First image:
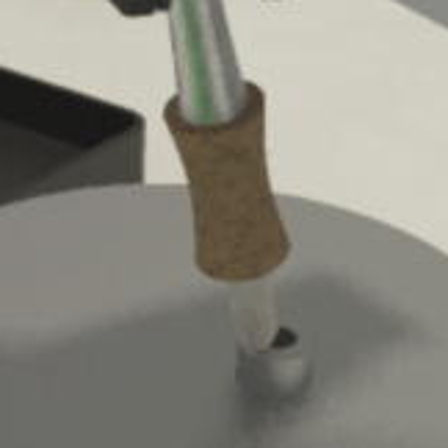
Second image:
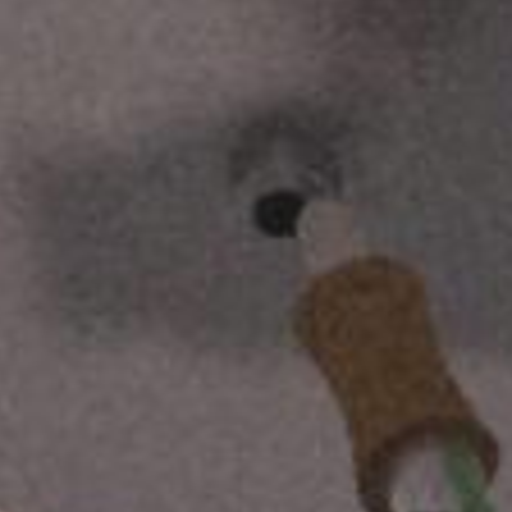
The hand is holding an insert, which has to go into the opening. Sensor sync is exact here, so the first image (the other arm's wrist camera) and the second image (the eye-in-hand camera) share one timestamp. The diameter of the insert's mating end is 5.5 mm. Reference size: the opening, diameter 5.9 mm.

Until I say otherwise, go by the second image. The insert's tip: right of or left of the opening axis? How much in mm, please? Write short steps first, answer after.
Tip at (318, 211), opening at (282, 215)
Gap along the axis ≈ 0.5 mm
Pushed straight in, it lands at (318, 208)
Its miss has a component of 35.3 px right
Scale that way ≈ 10.37 px/mm
Offset = 35.3 / 10.37 = 3.4 mm
Answer: Right, 3.4 mm

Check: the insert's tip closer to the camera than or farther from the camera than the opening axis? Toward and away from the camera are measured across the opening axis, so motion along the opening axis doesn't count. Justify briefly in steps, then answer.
The second image: tip at (318, 211), opening at (282, 215)
The first image: tip at (260, 343), opening at (276, 336)
Let g be the gap along the axis, d the offset away from the second image's camera, and s the offset to the right in the second image
s ≈ 3.4 mm
In the second image it looks -0.5 mm out along the axis: 0.6 g + 0.8 d - 0.01 s = -0.5
In the first image it looks -1.0 mm out along the axis: 0.85 g + 0.43 d - 0.31 s = -1.0
Solving: g = 0.6 mm, d = -1.0 mm
Answer: Closer

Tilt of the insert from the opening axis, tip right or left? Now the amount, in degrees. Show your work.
Tip at (318, 211)
30 mm back along its center line: (403, 412)
If it were straight, that would be at (316, 422)
The difference has a component of 87.6 px right
At about 11.68 px/mm, that's 87.6 / 11.68 = 7.5 mm
Its tail end leans asin(7.5 / 30) = 14° that way, so its tip points left
Answer: Left, 14°
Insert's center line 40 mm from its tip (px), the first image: (210, 89)
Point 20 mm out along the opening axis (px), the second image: (278, 350)
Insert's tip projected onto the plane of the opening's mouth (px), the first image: (260, 346)
